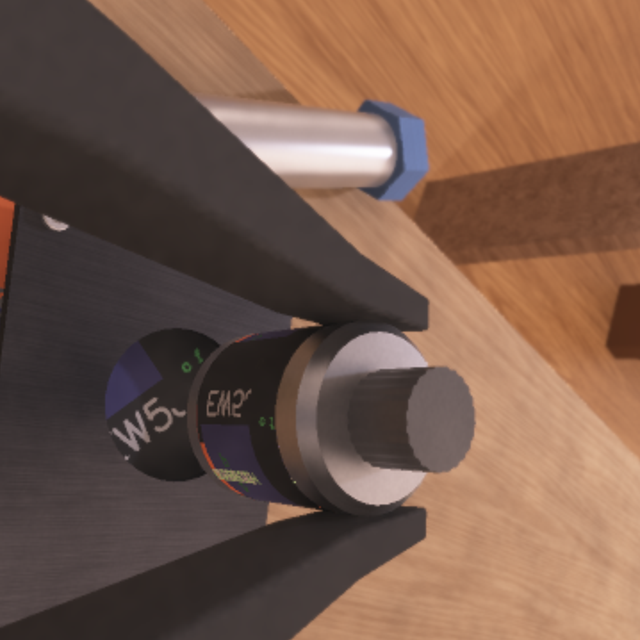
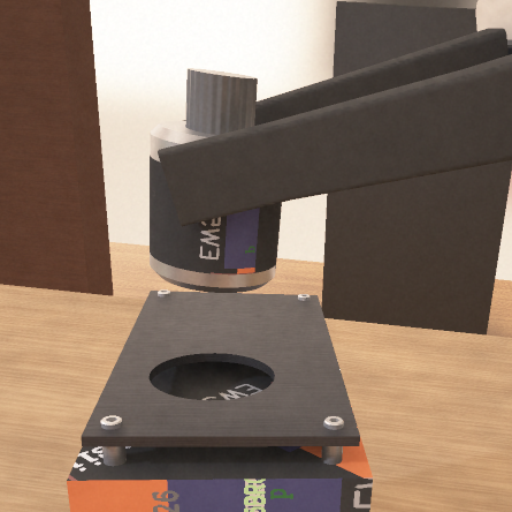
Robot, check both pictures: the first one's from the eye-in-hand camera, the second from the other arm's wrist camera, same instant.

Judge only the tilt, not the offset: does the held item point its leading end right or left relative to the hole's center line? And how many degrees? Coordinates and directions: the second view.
4° left

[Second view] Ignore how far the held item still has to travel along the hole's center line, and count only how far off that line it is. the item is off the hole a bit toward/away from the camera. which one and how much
away, 0.7 mm

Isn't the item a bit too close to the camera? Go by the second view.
No

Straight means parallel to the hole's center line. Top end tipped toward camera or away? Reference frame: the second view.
toward
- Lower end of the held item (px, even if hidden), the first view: (258, 417)
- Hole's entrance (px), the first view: (182, 405)
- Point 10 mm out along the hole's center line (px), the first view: (209, 408)
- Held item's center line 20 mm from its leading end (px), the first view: (326, 418)
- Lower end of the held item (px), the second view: (213, 275)
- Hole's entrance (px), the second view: (212, 374)
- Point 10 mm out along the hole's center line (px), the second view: (212, 339)
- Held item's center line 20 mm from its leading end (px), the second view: (217, 193)
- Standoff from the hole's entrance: 26.9 mm
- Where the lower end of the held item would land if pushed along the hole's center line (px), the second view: (215, 373)
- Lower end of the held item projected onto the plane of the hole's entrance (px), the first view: (179, 409)
